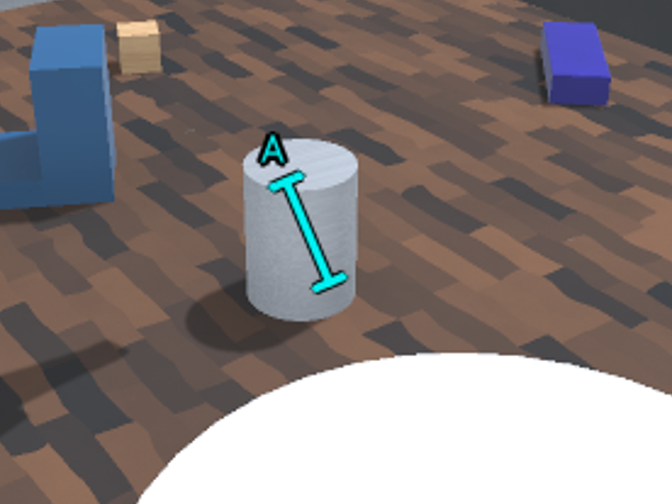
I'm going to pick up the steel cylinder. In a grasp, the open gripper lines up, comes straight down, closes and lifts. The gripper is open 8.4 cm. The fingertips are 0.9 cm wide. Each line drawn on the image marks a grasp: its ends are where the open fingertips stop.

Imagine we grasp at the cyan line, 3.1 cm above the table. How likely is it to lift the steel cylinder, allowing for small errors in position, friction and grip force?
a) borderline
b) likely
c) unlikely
b
